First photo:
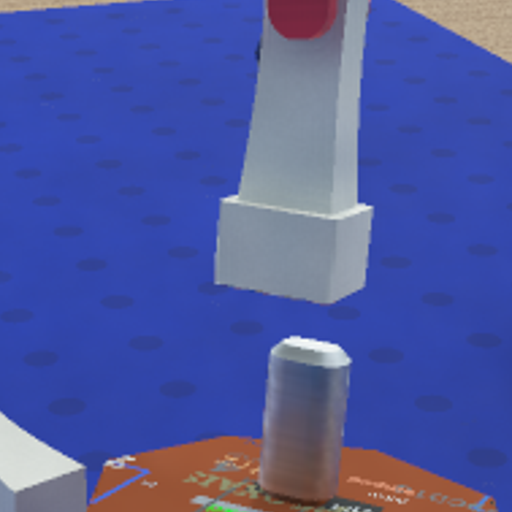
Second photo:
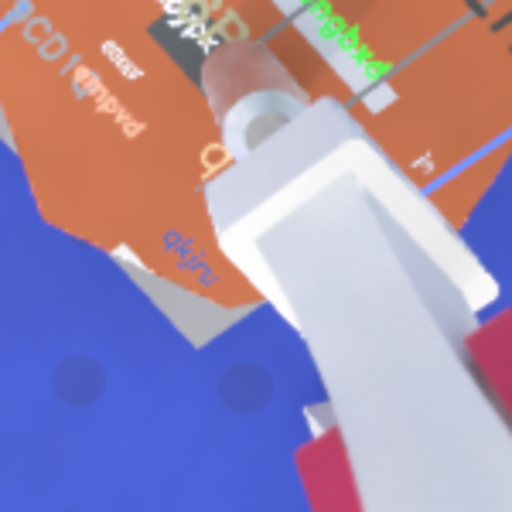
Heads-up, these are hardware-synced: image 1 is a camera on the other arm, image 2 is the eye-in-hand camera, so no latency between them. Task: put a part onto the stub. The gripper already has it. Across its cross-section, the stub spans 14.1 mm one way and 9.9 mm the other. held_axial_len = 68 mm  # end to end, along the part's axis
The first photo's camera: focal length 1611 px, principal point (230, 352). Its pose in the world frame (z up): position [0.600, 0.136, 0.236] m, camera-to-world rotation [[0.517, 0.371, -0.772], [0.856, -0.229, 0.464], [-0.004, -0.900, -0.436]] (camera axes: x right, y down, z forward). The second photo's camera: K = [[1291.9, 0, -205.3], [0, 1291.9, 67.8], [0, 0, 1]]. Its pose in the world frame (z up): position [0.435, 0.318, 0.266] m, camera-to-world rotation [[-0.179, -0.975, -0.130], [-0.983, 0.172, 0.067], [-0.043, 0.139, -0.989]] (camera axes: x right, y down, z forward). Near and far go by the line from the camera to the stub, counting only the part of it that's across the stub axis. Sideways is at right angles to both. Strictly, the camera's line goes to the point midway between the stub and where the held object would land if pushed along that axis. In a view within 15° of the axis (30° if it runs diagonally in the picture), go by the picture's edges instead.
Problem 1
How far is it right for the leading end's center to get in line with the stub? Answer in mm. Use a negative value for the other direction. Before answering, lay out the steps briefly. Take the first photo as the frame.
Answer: Leading end at (289, 285), stub at (311, 344)
Gap along the axis ≈ 9.3 mm
Pushed straight on, it lands at (284, 339)
Its miss has a component of 27.7 px left
Scale that way ≈ 5.9 px/mm
Offset = 27.7 / 5.9 = 4.7 mm
Answer: +4.7
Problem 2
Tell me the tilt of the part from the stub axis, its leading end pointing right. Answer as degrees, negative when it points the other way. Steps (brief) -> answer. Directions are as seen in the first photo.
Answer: Leading end at (289, 285)
30 mm back along its center line: (306, 107)
If it were straight, that would be at (306, 107)
The difference has a component of 0.0 px right
At about 6.11 px/mm, that's 0.0 / 6.11 = 0.0 mm
Its back end leans asin(0.0 / 30) = 0° that way
Answer: 0
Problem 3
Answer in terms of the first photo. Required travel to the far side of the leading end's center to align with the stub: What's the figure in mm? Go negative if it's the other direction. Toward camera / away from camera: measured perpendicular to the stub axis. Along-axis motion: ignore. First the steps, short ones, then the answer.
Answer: The first photo: leading end at (289, 285), stub at (311, 344)
The second photo: leading end at (327, 211), stub at (282, 149)
Let g be the gap along the axis, d the offset away from the first photo's camera, and s the offset to the right in the first photo
s ≈ -4.7 mm
In the first photo it looks 9.5 mm out along the axis: 0.97 g + 0.26 d = 9.5
In the second photo it looks 1.3 mm across the axis (right is positive): -0.81 d - 0.59 s = 1.3
Solving: g = 9.3 mm, d = 1.8 mm
Answer: -1.8
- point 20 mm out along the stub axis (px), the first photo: (323, 228)
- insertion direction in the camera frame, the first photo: [-0.08, 0.96, 0.27]
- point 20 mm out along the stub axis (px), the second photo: (315, 215)
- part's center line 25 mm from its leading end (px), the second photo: (383, 316)
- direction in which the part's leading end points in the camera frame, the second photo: [0.19, -0.27, 0.94]
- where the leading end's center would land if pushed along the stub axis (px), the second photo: (311, 181)
